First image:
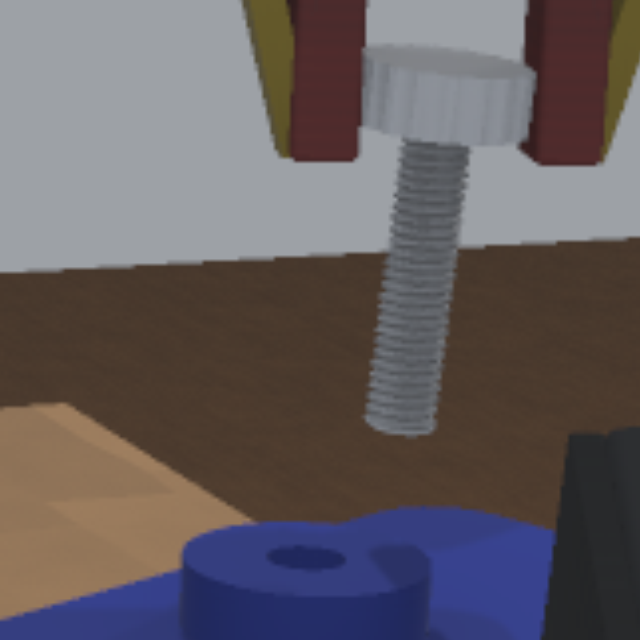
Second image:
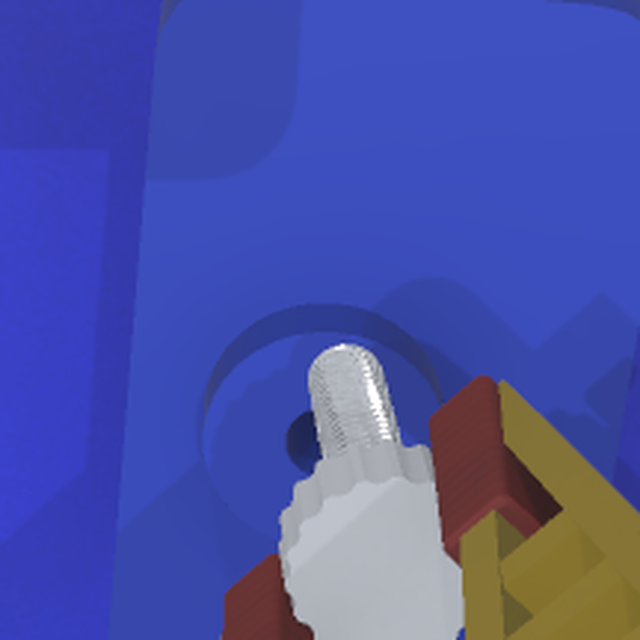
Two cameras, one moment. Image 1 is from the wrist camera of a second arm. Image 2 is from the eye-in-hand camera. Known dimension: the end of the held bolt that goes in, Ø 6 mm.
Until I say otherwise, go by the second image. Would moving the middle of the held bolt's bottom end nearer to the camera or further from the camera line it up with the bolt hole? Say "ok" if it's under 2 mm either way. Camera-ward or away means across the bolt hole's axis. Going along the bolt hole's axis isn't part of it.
further

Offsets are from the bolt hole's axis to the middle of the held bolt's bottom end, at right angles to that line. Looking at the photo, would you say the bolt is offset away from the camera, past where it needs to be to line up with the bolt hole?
No

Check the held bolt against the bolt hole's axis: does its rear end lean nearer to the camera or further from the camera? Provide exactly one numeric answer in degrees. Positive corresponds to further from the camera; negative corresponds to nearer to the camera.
-1

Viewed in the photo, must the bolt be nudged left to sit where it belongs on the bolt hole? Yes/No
Yes

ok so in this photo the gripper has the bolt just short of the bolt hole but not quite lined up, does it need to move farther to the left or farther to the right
farther to the left

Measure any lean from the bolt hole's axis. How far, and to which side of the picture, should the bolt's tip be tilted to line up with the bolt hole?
4° to the right

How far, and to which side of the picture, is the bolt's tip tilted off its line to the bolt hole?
4° to the left
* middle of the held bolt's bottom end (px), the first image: (399, 425)
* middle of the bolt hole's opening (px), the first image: (306, 557)
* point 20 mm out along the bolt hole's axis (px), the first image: (318, 319)
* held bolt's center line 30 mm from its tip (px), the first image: (445, 73)
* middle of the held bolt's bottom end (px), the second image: (345, 377)
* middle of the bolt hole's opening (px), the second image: (324, 442)
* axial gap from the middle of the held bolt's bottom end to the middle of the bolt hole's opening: 9.5 mm
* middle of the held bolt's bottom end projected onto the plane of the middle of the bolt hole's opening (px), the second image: (342, 326)
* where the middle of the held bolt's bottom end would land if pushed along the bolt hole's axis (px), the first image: (393, 534)

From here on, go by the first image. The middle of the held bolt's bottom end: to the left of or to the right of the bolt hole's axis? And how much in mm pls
right, 7.0 mm
